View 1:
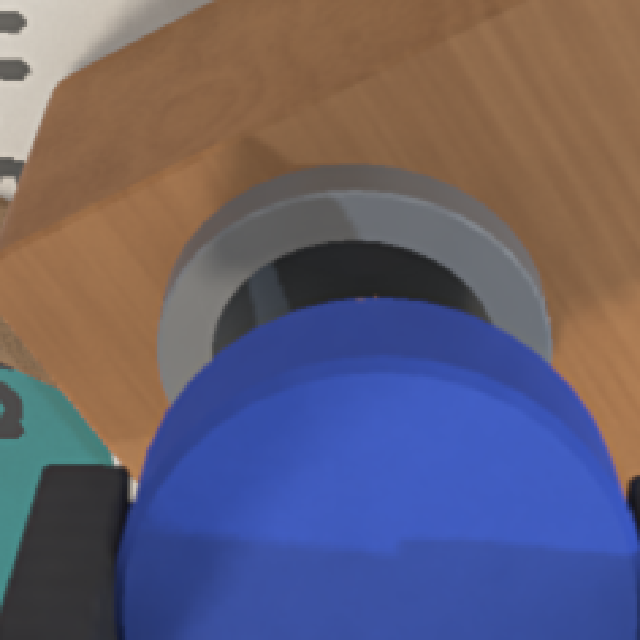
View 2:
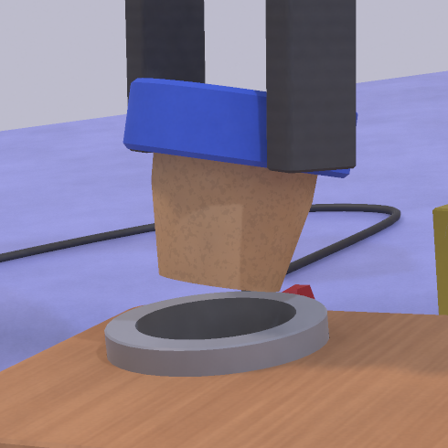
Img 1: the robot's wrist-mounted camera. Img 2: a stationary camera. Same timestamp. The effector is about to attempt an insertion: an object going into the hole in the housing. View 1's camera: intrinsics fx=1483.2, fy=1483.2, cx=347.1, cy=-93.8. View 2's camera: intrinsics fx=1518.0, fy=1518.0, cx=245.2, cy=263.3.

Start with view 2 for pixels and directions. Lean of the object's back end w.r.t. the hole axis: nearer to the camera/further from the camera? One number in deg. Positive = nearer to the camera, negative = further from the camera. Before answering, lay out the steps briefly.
If it were straight, the object would be seen about 77° from end-on
It's seen about 85° from end-on
Its back end leans 85 - 77 = 8° further from the camera, so its leading end points nearer to the camera
Answer: -8
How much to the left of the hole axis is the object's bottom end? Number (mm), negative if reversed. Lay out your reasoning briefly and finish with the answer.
Leading end at (219, 282), hole at (215, 317)
Gap along the axis ≈ 7.7 mm
Pushed straight in, it lands at (222, 319)
Its miss has a component of 7.0 px to the right
Scale that way ≈ 4.95 px/mm
Offset = 7.0 / 4.95 = 1.4 mm
Answer: -1.4
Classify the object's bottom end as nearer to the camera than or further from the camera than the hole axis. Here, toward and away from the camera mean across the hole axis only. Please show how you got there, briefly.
View 2: leading end at (219, 282), hole at (215, 317)
View 1: leading end at (374, 403), hole at (354, 358)
Let g be the gap along the axis, d the offset away from view 2's camera, and s the offset to the right in view 2
s ≈ 1.4 mm
In view 2 it looks 7.0 mm out along the axis: 0.97 g + 0.24 d = 7.0
In view 1 it looks 2.2 mm across the axis (right is positive): -0.85 d + 0.52 s = 2.2
Solving: g = 7.6 mm, d = -1.7 mm
Answer: Nearer
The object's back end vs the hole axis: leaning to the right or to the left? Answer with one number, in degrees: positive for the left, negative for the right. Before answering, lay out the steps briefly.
Leading end at (219, 282)
30 mm back along its center line: (239, 133)
If it were straight, that would be at (206, 133)
The difference has a component of 34.0 px to the right
At about 5.06 px/mm, that's 34.0 / 5.06 = 6.7 mm
Its back end leans asin(6.7 / 30) = 13° that way, so its leading end points to the left
Answer: -13
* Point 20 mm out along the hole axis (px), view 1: (354, 491)
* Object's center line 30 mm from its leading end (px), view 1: (378, 562)
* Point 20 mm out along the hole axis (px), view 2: (206, 220)
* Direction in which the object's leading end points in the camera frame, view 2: [-0.14, 0.99, 0.07]
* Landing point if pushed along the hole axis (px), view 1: (373, 356)
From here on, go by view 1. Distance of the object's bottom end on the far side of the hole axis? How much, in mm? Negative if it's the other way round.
-0.3
